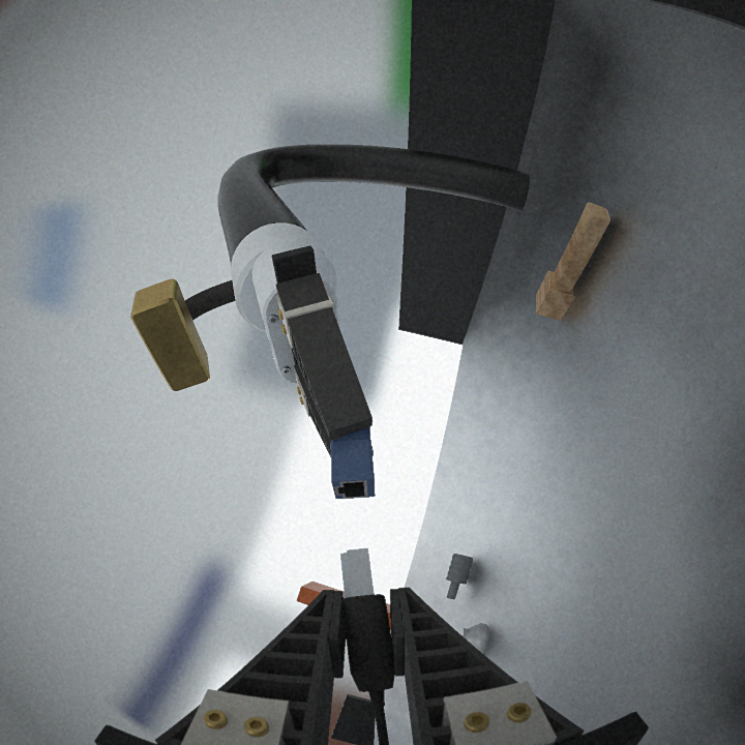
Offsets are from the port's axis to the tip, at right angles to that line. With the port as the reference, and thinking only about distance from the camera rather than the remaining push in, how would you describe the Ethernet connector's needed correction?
Further from the camera
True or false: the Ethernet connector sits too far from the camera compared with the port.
False
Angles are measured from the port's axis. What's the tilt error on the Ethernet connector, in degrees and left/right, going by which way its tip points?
3° left
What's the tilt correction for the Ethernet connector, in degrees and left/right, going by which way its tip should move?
3° right
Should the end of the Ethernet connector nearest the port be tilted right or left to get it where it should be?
right
